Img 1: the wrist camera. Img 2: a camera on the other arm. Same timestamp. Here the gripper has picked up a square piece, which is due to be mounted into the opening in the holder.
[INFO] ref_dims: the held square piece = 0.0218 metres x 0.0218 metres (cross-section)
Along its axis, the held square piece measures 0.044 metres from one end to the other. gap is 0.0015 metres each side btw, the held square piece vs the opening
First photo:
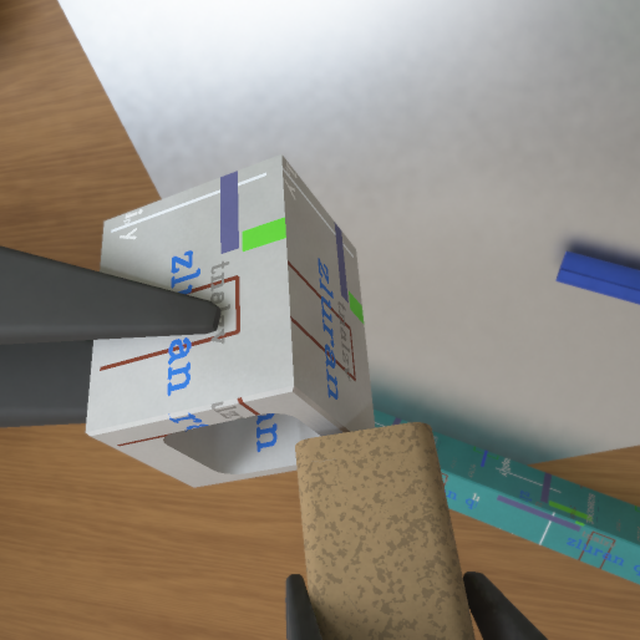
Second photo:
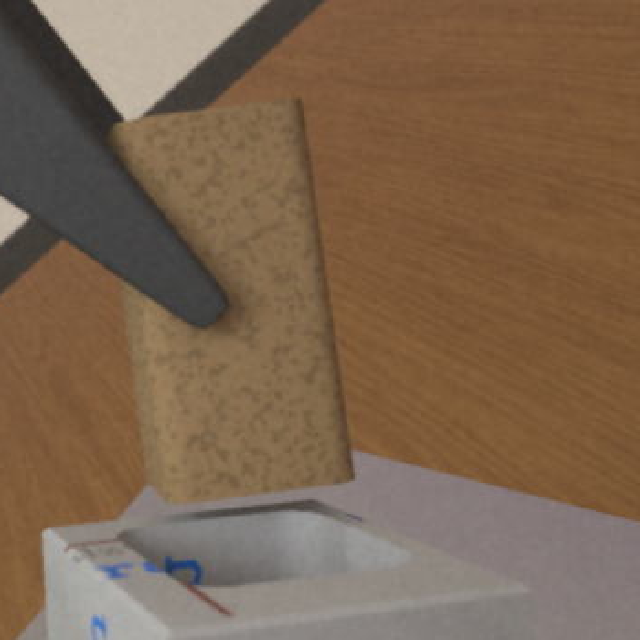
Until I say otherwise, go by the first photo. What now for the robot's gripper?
Swing the square piece's tail end 2 degrees left and 5 degrees away from the camera, pivoting on its tip. Twist it 13 degrees counterclockwise, as seen from its tail end. Shift the square piece 20 mm left. Then slide it straight in.

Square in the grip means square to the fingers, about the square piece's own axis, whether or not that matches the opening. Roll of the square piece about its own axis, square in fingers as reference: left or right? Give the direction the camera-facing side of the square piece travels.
Left

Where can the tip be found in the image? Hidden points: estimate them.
[369, 457]

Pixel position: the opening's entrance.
[252, 446]

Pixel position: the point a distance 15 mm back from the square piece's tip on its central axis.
[382, 546]

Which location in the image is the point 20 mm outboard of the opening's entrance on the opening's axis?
[254, 565]

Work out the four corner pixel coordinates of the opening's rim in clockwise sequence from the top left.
[152, 437], [285, 409], [347, 455], [225, 476]

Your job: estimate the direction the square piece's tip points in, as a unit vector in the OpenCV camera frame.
[-0.01, -0.82, 0.58]

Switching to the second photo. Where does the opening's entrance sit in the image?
[256, 544]

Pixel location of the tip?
[244, 479]

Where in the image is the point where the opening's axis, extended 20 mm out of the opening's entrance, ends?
[246, 353]

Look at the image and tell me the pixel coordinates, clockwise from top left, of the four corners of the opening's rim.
[105, 530], [307, 508], [433, 561], [191, 592]

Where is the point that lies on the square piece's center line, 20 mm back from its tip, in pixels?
[222, 315]

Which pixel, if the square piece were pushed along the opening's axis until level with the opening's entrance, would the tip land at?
[245, 502]

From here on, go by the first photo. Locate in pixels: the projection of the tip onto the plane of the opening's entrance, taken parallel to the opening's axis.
[367, 441]
